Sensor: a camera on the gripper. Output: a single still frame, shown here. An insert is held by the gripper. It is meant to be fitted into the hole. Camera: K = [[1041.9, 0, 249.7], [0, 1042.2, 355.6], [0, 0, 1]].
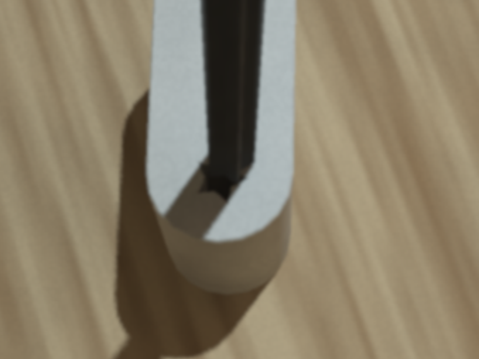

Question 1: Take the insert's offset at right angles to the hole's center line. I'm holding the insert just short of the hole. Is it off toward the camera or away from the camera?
It's off away from the camera.

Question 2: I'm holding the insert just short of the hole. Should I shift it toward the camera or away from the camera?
I should shift it toward the camera.

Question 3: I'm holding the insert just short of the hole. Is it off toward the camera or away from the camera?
It's off away from the camera.

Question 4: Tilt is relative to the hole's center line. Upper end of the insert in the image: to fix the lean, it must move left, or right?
left

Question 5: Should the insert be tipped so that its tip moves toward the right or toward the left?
Its tip should move toward the right.

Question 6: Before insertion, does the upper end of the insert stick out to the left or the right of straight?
right

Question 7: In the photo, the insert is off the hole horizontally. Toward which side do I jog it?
The left side

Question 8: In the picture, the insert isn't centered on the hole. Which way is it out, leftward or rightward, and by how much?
Rightward, 2 mm

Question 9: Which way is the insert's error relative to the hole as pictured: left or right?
Right
